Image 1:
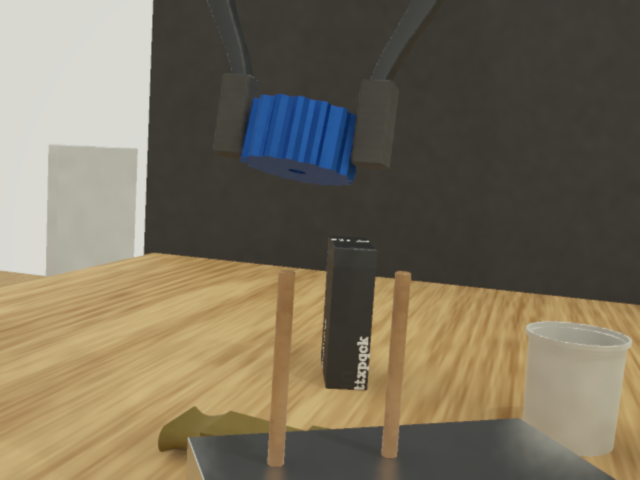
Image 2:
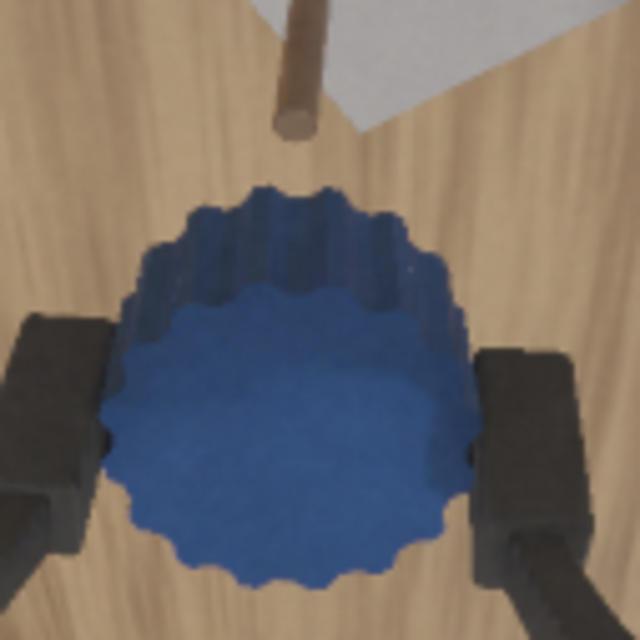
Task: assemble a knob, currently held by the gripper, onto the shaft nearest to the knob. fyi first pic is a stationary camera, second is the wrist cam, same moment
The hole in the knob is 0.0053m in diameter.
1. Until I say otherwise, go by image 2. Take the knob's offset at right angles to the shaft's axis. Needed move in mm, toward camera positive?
2 mm
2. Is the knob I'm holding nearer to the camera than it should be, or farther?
It's farther than it should be.
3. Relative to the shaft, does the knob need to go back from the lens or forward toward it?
Forward toward the lens, 2 mm.
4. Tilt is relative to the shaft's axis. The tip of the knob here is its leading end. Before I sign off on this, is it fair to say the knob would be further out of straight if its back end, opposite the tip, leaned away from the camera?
No
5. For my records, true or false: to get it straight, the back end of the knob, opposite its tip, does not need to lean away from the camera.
False
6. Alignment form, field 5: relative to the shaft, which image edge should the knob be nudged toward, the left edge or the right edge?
Left edge
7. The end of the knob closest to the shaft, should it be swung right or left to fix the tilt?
It should be swung right.
